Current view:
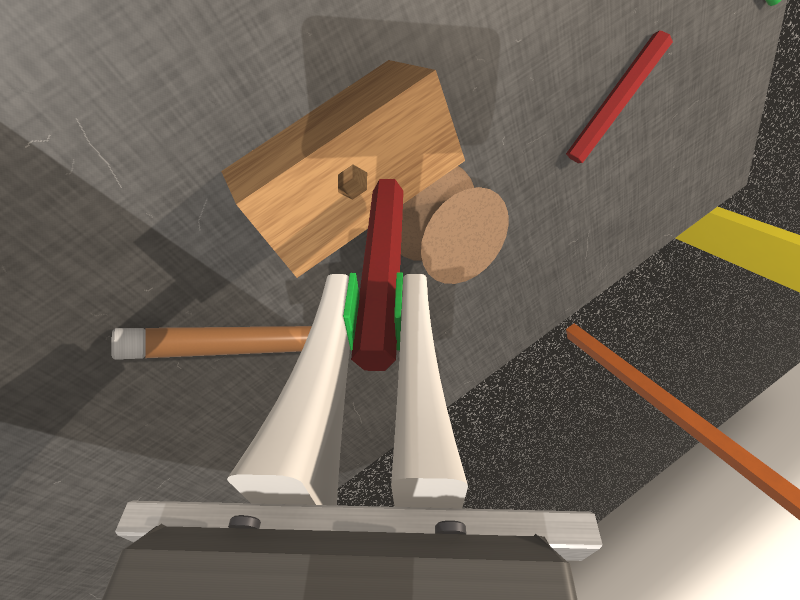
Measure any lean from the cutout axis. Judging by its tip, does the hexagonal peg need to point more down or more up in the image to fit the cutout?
down
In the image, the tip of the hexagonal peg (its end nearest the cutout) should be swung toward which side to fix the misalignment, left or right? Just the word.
left
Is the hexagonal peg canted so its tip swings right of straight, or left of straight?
Right
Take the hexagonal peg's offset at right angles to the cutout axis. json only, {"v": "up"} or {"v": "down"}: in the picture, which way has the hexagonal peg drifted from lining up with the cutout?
{"v": "down"}
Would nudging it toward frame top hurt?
No
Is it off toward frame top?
No
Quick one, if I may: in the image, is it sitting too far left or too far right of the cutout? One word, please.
right
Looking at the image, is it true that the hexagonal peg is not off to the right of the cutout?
No
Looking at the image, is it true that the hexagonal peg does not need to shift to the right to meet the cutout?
Yes
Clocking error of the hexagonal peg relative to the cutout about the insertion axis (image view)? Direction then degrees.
CW 20 deg
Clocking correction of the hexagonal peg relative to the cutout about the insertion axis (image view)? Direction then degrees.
CCW 20 deg
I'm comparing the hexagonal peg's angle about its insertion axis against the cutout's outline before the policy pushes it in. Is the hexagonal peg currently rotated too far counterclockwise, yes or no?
No.
